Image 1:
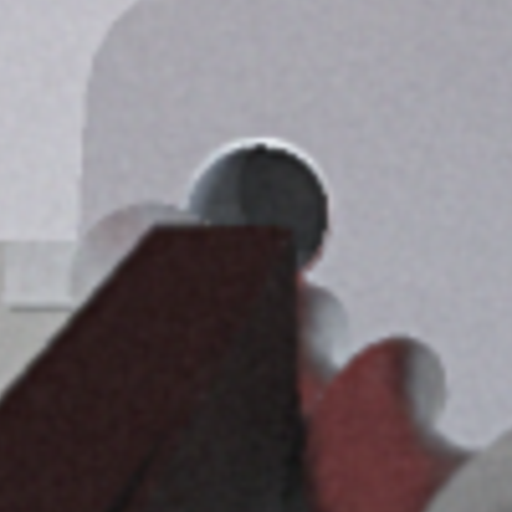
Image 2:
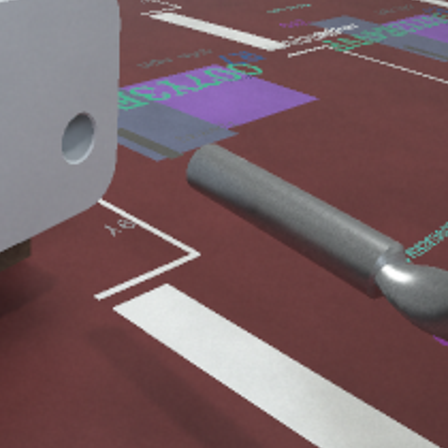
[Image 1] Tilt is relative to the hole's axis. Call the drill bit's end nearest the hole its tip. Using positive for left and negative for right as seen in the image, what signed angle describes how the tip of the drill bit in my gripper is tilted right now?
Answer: 16.0°
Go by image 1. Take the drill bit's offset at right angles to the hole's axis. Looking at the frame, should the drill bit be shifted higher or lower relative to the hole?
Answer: Higher
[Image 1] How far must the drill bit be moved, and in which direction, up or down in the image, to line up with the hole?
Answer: 1.6 mm up
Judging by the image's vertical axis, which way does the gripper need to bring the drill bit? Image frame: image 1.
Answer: Up
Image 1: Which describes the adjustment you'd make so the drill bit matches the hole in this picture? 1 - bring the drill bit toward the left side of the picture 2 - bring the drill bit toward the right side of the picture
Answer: 2
